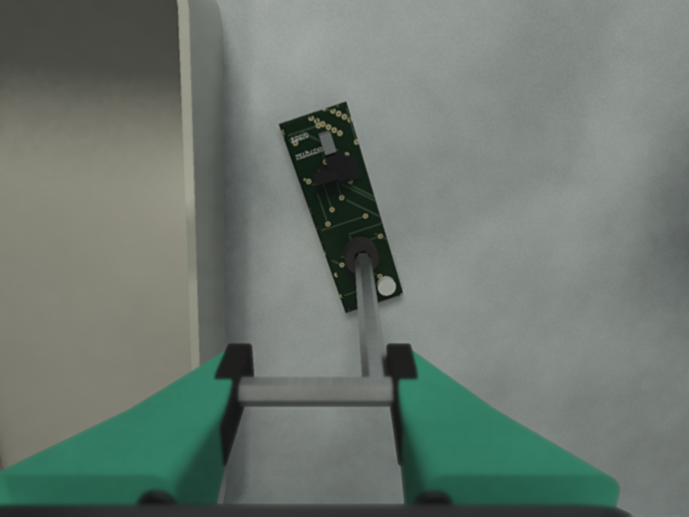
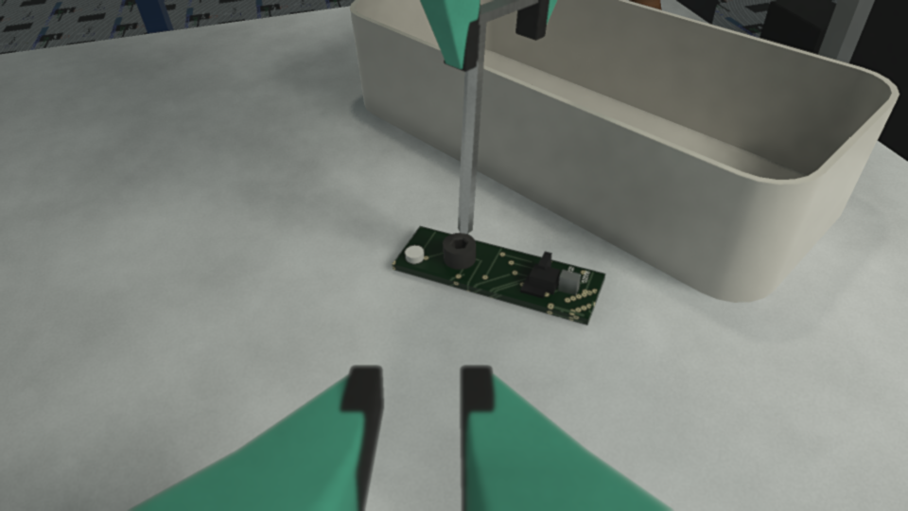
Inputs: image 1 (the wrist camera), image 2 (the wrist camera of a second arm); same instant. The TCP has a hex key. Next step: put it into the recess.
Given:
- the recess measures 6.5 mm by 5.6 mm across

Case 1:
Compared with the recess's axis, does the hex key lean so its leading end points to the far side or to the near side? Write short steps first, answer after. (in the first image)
If it were straight, the hex key would be seen about 22° from end-on
It's seen about 20° from end-on
Its tail end leans 22 - 20 = 2° to the near side, so its leading end points to the far side
So: far side
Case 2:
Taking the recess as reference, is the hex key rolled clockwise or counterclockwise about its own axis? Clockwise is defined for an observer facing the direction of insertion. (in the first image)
clockwise
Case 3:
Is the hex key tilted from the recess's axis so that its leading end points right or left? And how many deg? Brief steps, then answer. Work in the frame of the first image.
Leading end at (363, 259)
50 mm back along its center line: (369, 320)
If it were straight, that would be at (385, 323)
The difference has a component of 13.7 px left
At about 3.57 px/mm, that's 13.7 / 3.57 = 3.8 mm
Its tail end leans asin(3.8 / 50) = 4° that way, so its leading end points right
So: 4 degrees right
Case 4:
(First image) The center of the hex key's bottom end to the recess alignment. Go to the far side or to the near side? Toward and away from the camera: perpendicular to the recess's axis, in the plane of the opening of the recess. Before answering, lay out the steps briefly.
The first image: leading end at (363, 259), recess at (362, 259)
The second image: leading end at (465, 230), recess at (459, 243)
Let g be the gap along the axis, d the offset away from the first image's camera, and s the offset to the right in the first image
s ≈ 0.2 mm
In the first image it looks 0.3 mm out along the axis: 0.38 g + 0.93 d = 0.3
In the second image it looks 5.1 mm out along the axis: 0.75 g + 0.27 d - 0.6 s = 5.1
Solving: g = 8.0 mm, d = -3.0 mm
So: far side
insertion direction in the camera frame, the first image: [-0.09, -0.36, 0.93]
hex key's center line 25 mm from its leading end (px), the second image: (468, 176)
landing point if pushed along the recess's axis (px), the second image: (465, 245)
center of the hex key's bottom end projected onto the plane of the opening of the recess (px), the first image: (360, 252)
